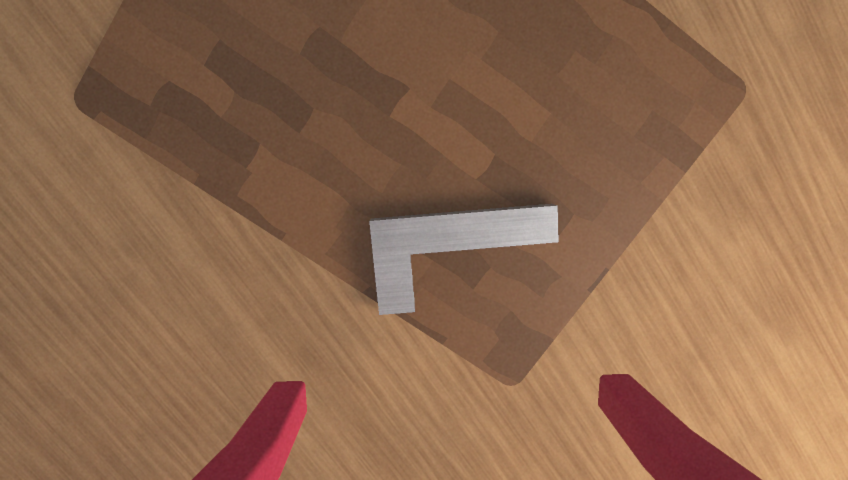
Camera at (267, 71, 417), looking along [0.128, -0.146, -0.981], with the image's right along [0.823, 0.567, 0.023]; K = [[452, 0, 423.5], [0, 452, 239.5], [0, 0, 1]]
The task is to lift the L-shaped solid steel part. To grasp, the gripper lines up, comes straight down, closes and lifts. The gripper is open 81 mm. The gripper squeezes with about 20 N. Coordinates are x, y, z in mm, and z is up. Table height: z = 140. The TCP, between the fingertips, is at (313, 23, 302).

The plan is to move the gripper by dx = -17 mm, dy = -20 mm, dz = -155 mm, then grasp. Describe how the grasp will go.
It's held firmly, and lifts cleanly.

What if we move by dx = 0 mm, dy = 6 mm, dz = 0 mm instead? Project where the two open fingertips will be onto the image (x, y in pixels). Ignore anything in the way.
(318, 380) and (612, 374)

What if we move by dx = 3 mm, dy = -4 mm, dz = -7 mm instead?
(313, 400) and (588, 393)

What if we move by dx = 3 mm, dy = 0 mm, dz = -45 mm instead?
(341, 338) and (557, 333)

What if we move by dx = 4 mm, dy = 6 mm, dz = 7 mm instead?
(324, 401) and (635, 394)
